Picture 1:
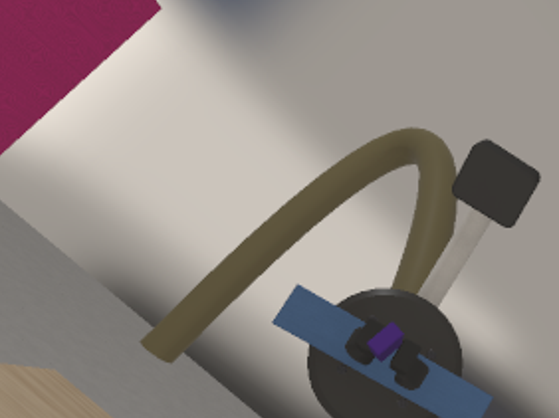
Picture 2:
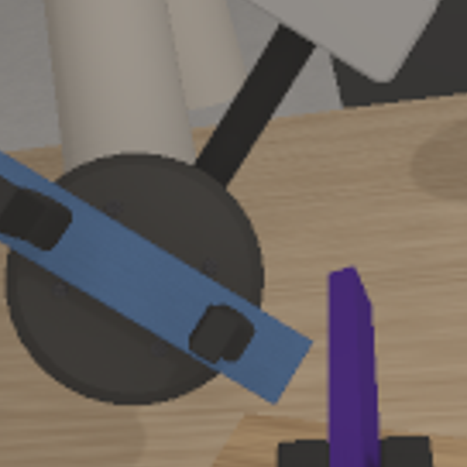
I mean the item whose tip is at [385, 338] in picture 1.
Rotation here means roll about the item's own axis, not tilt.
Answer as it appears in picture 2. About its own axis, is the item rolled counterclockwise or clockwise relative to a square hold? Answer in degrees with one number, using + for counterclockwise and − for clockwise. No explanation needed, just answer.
+18
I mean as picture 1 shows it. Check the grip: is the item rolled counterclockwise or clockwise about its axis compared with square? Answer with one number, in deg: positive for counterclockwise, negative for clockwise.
-18
